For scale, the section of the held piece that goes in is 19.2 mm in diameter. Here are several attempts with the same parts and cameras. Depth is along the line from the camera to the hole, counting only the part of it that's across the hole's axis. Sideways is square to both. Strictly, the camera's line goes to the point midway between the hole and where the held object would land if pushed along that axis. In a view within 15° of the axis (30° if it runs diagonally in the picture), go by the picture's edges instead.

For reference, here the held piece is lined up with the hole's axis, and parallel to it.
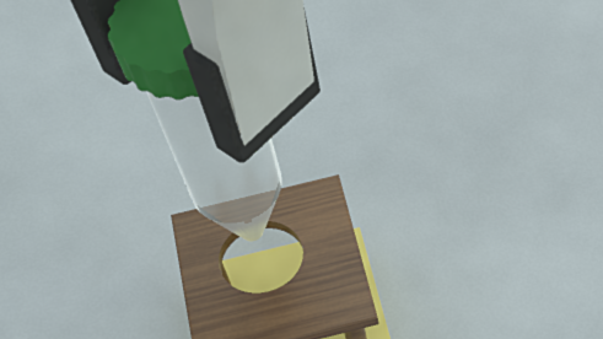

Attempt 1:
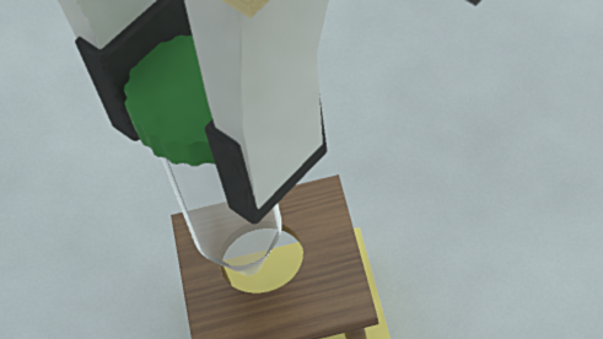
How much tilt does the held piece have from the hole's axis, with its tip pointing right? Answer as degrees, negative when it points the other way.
-2
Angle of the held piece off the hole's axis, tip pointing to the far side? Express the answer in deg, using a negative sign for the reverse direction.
4
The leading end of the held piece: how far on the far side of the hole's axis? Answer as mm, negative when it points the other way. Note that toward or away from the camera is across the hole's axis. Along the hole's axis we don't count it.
-2
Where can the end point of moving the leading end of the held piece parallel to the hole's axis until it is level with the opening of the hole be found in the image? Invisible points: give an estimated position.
(249, 267)

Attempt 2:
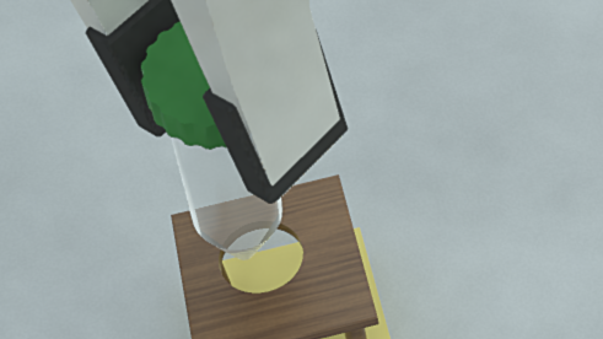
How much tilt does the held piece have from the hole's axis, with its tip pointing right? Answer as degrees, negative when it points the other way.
-5
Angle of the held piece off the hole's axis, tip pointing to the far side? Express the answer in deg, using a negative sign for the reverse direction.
6
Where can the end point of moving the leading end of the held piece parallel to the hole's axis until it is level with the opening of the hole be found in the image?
(246, 257)

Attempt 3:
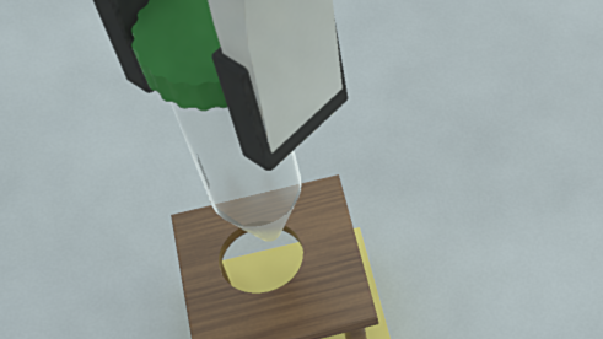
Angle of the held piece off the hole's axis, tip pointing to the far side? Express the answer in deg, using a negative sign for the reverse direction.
2
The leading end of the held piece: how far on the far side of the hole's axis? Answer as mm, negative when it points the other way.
-2
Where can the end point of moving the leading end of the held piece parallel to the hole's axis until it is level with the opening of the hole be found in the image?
(277, 257)

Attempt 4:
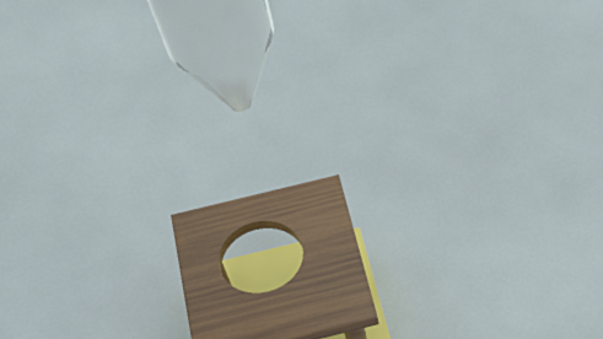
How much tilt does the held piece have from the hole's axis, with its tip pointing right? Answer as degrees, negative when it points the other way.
0
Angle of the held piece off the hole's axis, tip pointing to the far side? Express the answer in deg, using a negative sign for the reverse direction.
0
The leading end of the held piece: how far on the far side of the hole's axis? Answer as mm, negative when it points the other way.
2
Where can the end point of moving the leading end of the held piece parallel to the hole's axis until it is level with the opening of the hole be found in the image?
(282, 241)

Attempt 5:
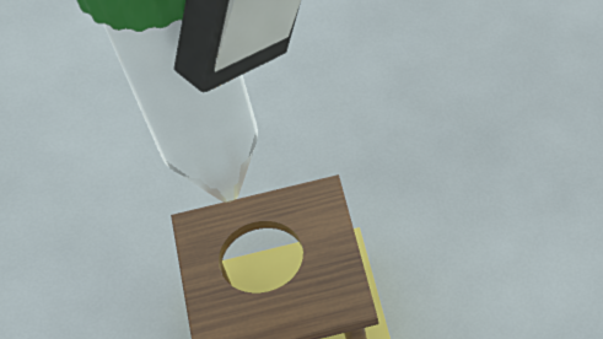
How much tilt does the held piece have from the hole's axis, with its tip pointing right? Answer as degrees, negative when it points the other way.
0
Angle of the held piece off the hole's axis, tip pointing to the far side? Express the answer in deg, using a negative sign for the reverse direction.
0
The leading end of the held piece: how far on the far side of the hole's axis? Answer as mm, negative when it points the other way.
-1
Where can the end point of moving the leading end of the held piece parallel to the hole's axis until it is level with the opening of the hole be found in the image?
(253, 263)
